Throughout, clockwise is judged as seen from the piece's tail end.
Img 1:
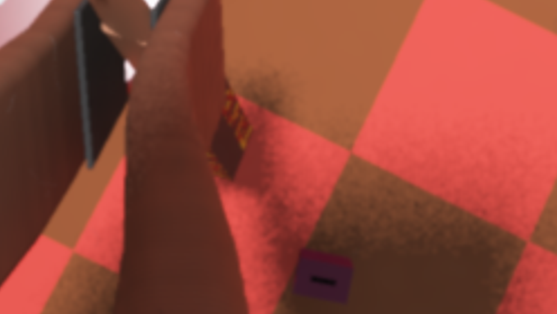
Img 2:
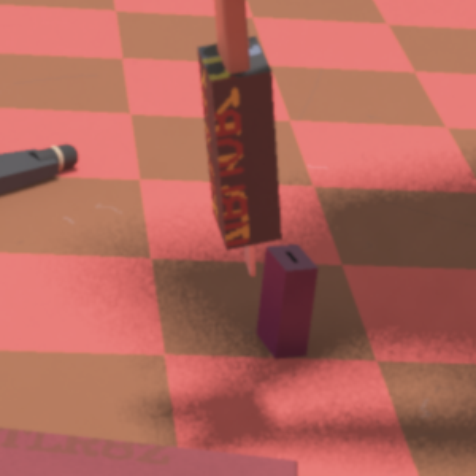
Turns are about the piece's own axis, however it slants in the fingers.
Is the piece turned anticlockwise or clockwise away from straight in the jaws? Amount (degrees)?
clockwise, 18.4 degrees

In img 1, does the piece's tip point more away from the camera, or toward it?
away
